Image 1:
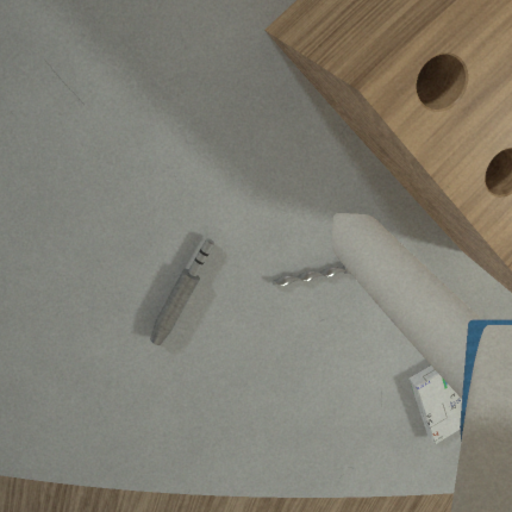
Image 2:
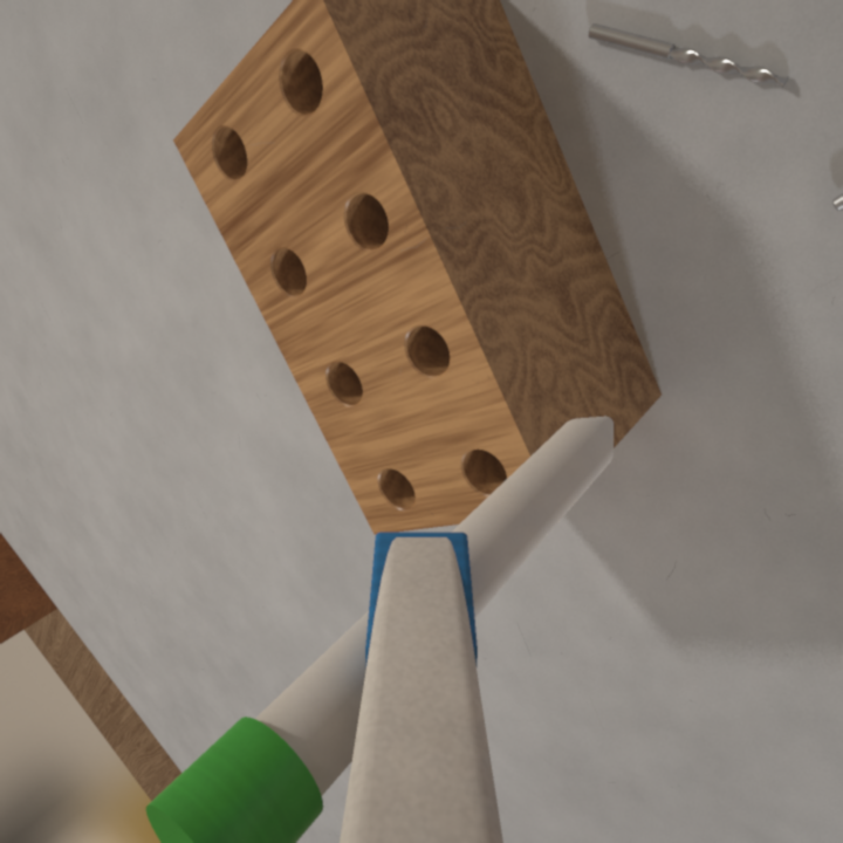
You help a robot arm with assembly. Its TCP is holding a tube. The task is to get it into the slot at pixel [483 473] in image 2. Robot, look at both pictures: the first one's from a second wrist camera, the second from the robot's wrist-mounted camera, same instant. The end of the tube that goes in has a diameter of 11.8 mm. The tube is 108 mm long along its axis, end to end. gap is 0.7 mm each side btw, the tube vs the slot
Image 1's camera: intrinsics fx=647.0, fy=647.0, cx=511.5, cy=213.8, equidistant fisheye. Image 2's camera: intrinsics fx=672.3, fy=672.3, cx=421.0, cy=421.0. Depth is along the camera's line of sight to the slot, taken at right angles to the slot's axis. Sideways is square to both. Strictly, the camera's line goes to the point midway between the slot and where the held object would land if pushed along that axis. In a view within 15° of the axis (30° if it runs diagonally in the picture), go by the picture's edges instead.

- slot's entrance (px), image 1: [442, 82]
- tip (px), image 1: [338, 218]
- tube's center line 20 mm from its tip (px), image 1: [376, 259]
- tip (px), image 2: [606, 422]
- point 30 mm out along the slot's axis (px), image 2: [413, 535]
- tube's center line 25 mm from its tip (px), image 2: [553, 478]
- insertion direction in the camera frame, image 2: [0.59, -0.41, 0.69]
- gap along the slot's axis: 0.2 mm
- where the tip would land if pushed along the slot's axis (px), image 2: [607, 422]
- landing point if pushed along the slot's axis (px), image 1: [338, 218]
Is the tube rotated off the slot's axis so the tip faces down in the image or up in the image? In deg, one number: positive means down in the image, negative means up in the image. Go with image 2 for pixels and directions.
0
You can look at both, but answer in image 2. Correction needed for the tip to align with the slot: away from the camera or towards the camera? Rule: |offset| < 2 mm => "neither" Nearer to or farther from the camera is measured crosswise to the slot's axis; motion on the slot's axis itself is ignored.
away
